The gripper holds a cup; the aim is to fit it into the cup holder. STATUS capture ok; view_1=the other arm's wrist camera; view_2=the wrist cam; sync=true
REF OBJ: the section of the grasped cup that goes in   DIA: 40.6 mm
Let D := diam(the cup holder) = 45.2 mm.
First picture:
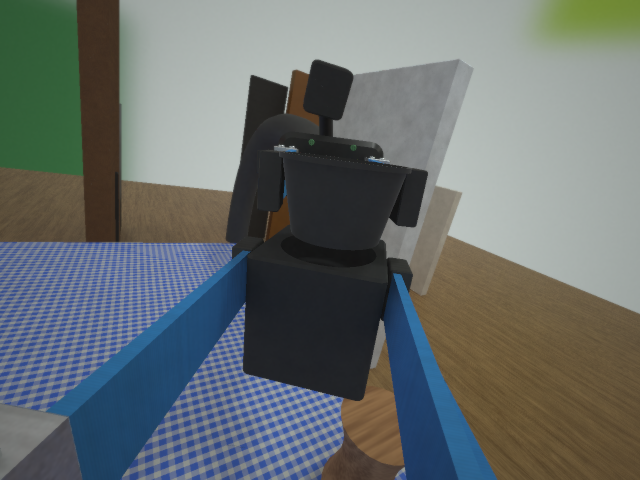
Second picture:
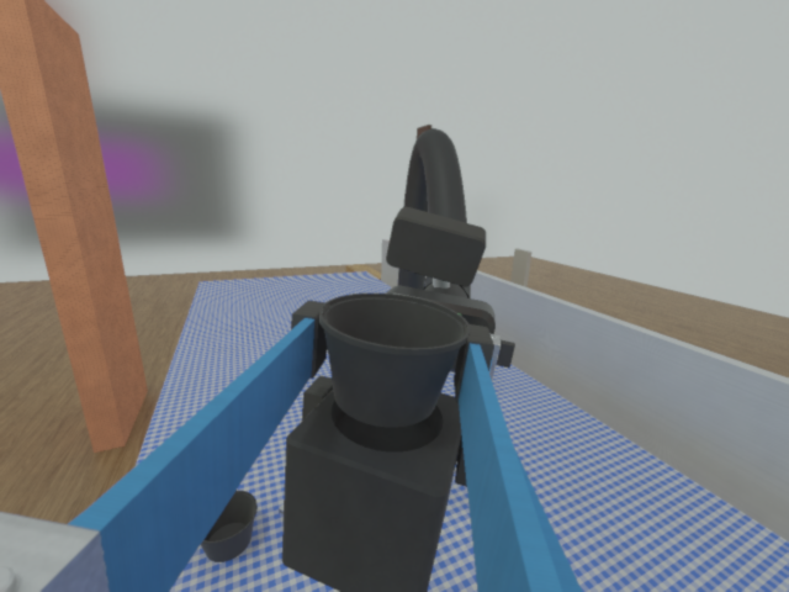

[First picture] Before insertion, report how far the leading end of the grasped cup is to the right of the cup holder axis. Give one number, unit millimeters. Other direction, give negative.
2.0

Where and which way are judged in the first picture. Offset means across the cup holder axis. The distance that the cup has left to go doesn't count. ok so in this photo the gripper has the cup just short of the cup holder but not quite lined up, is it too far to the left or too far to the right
too far to the right

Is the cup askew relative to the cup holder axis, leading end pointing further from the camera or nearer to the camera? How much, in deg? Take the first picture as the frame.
0°

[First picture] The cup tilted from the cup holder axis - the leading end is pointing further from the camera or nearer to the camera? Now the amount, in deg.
0°
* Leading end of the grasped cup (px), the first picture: (334, 234)
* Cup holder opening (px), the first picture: (328, 247)
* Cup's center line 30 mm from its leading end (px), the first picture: (344, 168)
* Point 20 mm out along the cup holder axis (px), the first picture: (334, 206)
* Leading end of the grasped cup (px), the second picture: (385, 394)
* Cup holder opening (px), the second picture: (387, 411)
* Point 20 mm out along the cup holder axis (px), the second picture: (393, 367)
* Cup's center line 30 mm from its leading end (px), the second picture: (394, 325)
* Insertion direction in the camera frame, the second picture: [-0.13, 0.95, 0.29]
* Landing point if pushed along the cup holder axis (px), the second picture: (383, 409)
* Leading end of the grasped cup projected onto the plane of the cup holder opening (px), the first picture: (332, 249)

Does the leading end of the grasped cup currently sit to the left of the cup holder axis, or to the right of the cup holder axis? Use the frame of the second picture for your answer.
Left

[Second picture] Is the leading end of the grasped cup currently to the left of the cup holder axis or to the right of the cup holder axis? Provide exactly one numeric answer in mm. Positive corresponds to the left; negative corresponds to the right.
1.9
